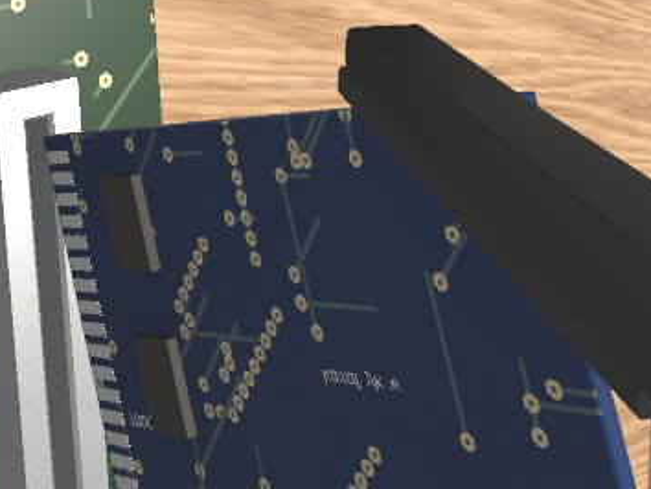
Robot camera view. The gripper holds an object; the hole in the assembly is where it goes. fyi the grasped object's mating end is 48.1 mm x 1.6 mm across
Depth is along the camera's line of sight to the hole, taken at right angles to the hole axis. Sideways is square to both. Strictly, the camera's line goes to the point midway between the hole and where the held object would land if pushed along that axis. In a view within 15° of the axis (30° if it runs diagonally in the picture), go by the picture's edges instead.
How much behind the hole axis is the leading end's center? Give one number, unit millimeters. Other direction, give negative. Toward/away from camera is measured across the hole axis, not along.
0.2
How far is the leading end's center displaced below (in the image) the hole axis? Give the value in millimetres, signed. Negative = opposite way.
-0.2
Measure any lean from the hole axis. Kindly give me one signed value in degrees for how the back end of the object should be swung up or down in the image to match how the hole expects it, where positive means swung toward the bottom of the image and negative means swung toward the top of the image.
+13°
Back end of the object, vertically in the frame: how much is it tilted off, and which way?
13°, up
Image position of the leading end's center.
[102, 390]
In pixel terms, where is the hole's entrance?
[58, 362]
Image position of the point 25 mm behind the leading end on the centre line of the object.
[274, 421]
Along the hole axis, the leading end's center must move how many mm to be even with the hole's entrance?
7.5 mm
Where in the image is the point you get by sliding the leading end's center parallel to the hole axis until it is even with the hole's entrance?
[60, 362]
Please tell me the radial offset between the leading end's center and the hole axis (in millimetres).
0.3 mm
